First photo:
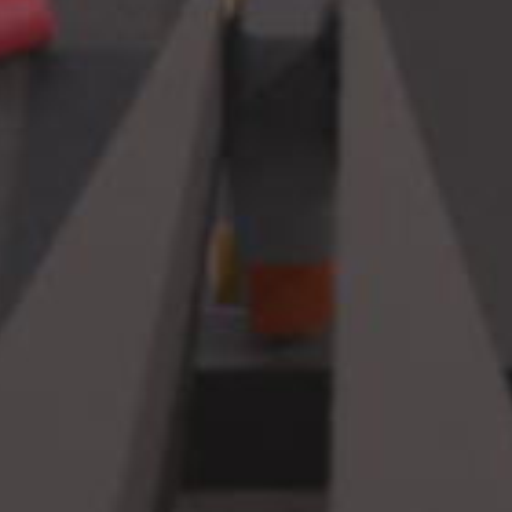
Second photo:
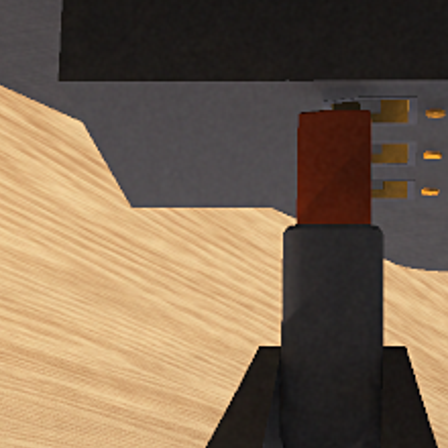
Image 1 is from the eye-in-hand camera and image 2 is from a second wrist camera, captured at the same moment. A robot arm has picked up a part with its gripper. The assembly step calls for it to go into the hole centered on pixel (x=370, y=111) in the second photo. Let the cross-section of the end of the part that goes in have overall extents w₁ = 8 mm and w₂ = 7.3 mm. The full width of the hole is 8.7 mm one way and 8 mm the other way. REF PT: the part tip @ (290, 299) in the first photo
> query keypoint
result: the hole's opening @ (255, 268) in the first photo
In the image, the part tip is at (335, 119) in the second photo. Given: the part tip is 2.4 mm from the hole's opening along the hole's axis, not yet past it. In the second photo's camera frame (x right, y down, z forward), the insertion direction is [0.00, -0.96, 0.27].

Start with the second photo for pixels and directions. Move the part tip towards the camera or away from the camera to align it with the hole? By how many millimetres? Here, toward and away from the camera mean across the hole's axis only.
5.3 mm away
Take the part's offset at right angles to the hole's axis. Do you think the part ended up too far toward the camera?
Yes
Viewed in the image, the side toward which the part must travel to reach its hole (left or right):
Right
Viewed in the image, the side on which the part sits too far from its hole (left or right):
Left
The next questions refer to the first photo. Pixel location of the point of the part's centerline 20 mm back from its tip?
(286, 154)
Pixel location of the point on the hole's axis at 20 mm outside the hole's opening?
(248, 125)
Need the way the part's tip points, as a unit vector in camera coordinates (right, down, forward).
[-0.01, 0.78, 0.63]
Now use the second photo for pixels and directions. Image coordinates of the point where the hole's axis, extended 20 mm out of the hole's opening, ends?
(369, 300)
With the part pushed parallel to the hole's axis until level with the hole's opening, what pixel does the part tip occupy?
(335, 96)
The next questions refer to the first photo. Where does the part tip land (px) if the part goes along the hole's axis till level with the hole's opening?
(291, 316)
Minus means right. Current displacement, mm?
-3.1 mm
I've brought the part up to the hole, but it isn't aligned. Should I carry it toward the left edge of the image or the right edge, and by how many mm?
The left edge, 3.1 mm
